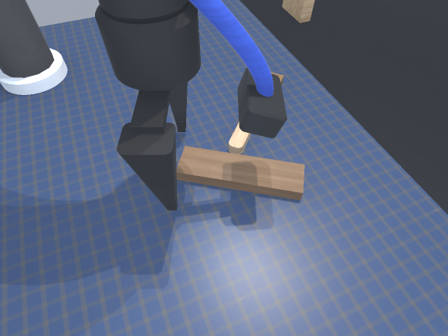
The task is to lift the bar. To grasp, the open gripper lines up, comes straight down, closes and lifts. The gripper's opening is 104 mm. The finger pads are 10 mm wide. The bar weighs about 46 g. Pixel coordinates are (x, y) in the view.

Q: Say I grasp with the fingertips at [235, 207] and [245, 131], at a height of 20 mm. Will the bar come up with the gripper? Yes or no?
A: No
